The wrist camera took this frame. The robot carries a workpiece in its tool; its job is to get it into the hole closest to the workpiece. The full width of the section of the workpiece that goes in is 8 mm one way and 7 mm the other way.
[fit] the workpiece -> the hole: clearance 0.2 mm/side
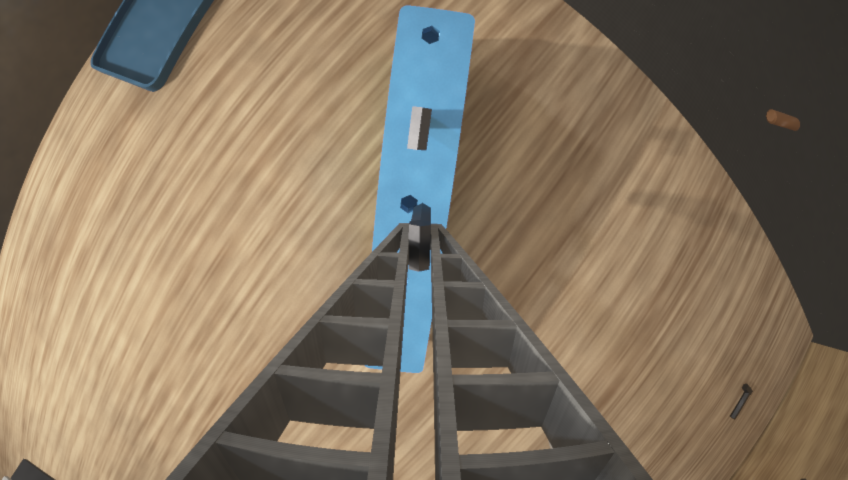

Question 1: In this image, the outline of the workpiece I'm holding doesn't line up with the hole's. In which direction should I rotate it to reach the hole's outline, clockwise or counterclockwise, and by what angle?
Clockwise, 6°.

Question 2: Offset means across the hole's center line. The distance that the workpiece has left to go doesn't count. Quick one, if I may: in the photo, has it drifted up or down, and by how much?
Down, 1 mm

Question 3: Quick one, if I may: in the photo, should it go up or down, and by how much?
Up, 1 mm

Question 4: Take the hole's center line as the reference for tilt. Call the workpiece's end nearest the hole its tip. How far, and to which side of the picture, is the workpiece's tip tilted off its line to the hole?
3° to the right

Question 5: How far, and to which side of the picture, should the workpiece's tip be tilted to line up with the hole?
3° to the left

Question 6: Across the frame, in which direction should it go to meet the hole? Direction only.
left

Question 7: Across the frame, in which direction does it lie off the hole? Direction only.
right
